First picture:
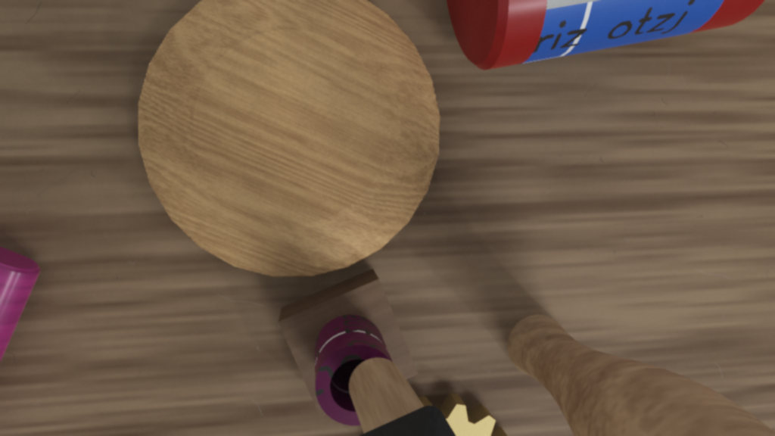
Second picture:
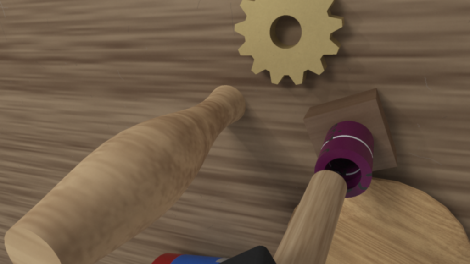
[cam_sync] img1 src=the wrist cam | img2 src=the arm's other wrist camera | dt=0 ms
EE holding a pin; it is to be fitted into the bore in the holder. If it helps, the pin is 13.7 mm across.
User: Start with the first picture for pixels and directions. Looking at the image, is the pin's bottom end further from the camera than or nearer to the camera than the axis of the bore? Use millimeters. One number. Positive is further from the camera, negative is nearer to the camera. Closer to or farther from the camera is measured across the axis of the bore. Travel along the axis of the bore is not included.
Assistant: -1
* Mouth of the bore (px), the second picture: (342,174)
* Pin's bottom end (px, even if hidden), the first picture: (375,382)
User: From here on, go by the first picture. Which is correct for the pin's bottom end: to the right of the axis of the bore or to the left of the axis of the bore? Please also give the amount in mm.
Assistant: Right, 5 mm
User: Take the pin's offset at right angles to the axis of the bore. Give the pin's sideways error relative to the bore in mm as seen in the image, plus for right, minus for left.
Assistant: +5 mm
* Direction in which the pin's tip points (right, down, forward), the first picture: [-0.19, -0.06, 0.98]
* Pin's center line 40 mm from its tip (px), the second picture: (302,253)
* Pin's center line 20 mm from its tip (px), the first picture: (390,413)
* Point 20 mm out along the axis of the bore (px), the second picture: (336,202)
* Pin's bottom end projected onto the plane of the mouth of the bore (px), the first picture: (373,375)
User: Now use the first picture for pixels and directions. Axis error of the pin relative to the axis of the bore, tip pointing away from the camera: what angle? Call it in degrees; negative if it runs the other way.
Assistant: +1
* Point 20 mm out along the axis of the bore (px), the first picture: (363,418)
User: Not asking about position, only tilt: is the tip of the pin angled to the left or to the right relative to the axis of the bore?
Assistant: Left
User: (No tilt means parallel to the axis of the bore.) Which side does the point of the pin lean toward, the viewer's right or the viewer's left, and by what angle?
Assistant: The viewer's left, 4°
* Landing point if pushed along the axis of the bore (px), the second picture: (330,177)
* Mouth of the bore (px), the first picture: (357,385)
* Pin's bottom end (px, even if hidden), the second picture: (329,183)
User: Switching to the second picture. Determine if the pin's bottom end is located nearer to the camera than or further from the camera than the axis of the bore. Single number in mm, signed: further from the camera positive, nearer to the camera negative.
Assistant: +3
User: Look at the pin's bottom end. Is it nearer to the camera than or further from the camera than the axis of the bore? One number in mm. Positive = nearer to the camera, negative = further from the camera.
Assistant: -3
